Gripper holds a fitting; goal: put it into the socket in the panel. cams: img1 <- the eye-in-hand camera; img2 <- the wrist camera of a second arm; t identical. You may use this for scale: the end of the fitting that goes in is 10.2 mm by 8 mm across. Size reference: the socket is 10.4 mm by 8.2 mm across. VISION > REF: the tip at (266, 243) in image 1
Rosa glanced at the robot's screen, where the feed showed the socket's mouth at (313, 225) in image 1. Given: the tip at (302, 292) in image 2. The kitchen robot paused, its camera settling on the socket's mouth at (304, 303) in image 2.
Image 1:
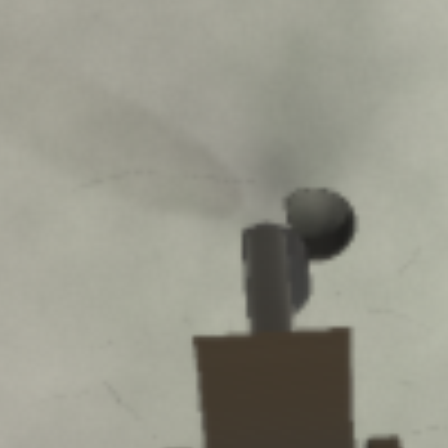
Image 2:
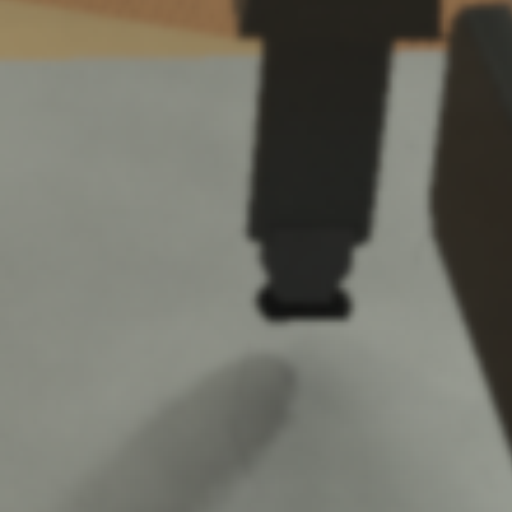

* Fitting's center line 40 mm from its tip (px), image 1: (278, 432)
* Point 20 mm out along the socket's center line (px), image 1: (324, 305)
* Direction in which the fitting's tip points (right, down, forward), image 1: [-0.09, -0.50, 0.86]
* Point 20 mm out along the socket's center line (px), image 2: (320, 155)
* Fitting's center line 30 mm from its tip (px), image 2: (327, 57)
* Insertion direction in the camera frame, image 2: [-0.01, 0.91, 0.41]
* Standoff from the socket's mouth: 6.2 mm
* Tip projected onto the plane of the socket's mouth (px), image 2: (297, 337)
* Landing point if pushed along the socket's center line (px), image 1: (264, 220)
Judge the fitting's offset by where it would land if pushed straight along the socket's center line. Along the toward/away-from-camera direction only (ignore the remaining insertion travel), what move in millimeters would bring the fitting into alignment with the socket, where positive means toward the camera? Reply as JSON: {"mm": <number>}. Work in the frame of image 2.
{"mm": -6.5}
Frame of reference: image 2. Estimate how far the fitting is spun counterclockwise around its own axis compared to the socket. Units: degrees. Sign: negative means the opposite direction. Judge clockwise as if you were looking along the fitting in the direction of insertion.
-4
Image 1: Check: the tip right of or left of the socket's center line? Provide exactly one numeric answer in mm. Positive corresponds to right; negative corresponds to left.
-6.3
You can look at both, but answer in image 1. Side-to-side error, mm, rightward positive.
-6.3 mm
